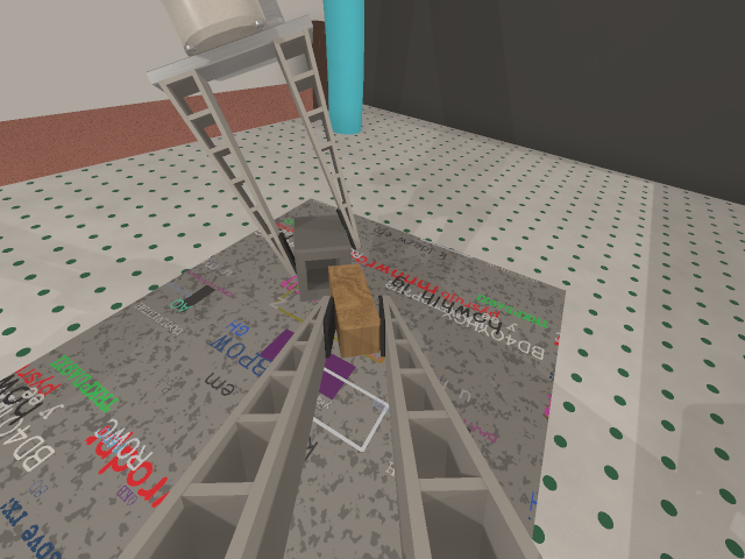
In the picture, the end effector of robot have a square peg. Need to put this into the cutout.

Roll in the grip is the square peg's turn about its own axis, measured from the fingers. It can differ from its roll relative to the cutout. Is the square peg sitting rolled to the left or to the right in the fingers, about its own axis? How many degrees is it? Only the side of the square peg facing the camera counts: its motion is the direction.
Right, 1 degree

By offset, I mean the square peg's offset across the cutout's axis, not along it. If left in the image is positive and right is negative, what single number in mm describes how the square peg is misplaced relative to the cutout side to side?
-11.4 mm

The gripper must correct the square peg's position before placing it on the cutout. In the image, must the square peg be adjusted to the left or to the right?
To the left
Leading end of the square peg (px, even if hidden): (344, 277)
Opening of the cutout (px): (323, 274)
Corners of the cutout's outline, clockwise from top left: (304, 261), (339, 258), (341, 287), (307, 290)
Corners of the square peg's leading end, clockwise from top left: (329, 267), (357, 264), (358, 287), (331, 290)
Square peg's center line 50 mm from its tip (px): (359, 336)
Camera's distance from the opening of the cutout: 18.9 cm
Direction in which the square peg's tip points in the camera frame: [-0.20, -0.51, 0.83]
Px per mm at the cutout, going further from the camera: 1.5
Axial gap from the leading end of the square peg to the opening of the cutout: 10.0 mm
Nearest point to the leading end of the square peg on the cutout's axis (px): (324, 283)
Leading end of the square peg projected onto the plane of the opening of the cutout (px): (342, 269)
